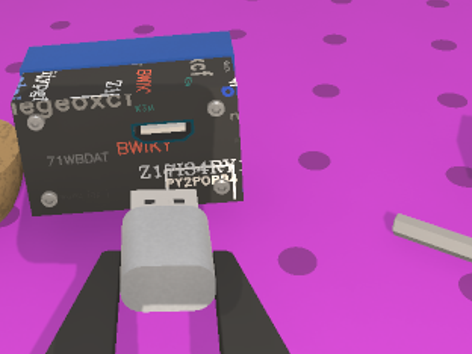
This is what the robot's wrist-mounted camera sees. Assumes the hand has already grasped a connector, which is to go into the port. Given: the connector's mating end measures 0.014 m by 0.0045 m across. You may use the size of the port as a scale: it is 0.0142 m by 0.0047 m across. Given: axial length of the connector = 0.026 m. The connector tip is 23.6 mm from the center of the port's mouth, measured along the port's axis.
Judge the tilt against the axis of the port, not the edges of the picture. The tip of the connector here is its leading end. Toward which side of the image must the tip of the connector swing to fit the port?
Right
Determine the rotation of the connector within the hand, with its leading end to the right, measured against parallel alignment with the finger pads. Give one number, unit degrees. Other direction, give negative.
-2
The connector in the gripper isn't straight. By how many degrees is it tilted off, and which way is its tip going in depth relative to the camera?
2°, tip away from the camera
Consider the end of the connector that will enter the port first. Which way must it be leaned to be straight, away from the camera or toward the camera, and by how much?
Toward the camera, 2°
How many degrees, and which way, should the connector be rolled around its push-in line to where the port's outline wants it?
5° counterclockwise.
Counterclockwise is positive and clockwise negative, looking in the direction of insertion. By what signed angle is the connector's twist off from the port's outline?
-5°
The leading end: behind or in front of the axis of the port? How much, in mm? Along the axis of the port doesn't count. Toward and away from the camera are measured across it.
1.1 mm behind
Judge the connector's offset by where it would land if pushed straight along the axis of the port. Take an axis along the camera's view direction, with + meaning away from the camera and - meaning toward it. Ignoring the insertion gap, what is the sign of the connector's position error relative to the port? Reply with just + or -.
+
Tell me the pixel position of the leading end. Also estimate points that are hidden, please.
[163, 197]
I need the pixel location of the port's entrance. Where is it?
[163, 132]
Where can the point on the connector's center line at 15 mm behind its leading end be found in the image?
[166, 245]
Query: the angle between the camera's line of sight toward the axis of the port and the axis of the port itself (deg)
33
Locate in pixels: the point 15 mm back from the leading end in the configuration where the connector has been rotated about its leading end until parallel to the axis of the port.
[163, 247]
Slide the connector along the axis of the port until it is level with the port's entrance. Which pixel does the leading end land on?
[163, 135]
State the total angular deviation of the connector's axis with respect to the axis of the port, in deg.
3
